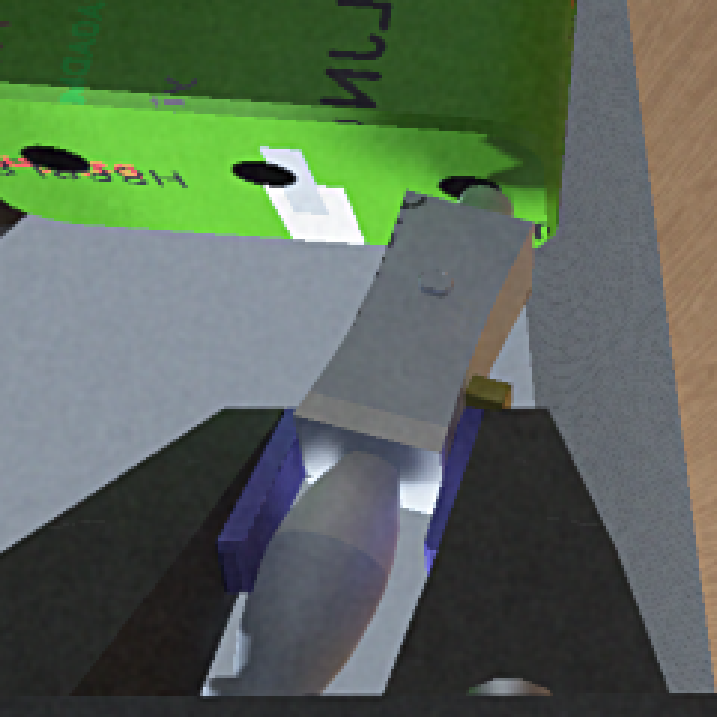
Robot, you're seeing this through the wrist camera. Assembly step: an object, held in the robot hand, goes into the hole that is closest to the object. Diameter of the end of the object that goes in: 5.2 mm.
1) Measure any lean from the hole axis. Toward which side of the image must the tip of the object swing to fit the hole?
Left

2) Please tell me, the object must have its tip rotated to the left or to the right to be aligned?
To the left.

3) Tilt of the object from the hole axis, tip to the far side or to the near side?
far side

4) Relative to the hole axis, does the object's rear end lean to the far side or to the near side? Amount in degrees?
16.9° to the near side

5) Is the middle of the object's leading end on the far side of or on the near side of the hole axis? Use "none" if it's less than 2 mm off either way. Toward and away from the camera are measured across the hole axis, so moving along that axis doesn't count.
none

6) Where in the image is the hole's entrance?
[469, 189]

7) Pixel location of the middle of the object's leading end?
[488, 204]

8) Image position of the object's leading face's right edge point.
[514, 212]

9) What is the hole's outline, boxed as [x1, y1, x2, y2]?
[438, 176, 500, 201]

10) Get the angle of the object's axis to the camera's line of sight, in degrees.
51.4

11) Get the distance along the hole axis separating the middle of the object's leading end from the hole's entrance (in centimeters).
0.18

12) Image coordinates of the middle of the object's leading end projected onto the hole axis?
[467, 206]

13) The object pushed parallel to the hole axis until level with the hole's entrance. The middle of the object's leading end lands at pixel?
[490, 186]

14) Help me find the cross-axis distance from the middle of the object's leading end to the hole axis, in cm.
0.22
